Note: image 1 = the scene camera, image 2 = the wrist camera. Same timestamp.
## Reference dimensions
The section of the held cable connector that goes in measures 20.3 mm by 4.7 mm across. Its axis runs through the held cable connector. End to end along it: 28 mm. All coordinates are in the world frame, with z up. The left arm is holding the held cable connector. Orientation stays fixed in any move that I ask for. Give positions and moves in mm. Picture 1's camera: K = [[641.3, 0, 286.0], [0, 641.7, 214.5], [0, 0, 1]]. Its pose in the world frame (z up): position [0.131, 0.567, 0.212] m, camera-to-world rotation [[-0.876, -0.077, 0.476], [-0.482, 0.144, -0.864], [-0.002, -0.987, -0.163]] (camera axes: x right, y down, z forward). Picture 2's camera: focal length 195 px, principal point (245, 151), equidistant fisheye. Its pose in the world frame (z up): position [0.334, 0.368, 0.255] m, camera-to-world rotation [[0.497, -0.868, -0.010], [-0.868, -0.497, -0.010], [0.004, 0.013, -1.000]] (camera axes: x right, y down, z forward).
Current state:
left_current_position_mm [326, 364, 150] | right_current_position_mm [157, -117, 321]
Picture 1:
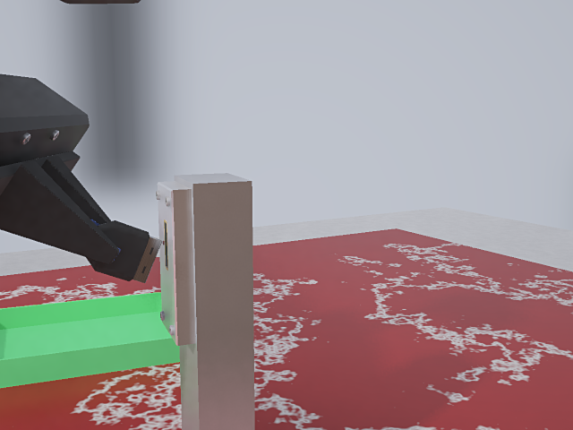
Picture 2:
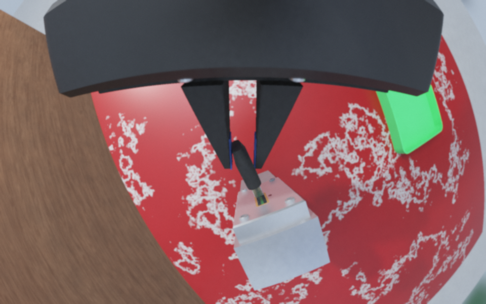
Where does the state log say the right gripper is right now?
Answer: [157, -117, 321]
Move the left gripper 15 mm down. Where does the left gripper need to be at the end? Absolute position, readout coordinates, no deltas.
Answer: [326, 364, 135]
